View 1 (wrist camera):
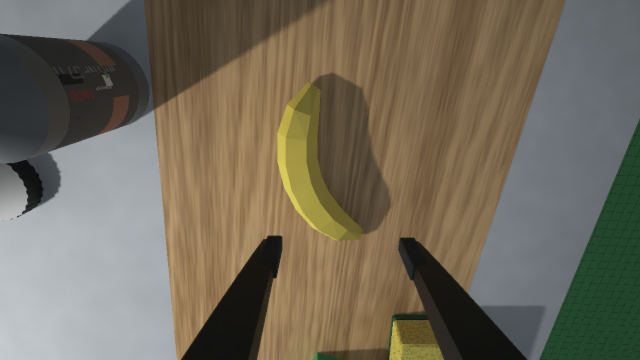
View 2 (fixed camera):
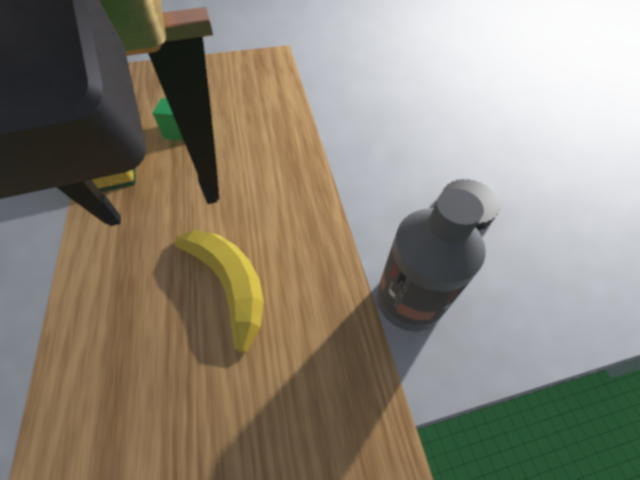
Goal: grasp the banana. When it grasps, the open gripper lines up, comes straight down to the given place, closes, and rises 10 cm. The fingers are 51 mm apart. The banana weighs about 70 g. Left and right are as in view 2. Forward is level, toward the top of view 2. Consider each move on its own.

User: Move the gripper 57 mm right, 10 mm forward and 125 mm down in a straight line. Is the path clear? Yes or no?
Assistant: No

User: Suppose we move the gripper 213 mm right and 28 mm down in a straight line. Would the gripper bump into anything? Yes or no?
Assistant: Yes

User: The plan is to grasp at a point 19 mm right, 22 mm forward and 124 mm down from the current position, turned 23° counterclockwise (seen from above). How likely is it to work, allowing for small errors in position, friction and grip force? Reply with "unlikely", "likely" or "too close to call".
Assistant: likely

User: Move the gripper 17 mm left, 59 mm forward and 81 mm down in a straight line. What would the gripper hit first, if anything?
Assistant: Nothing
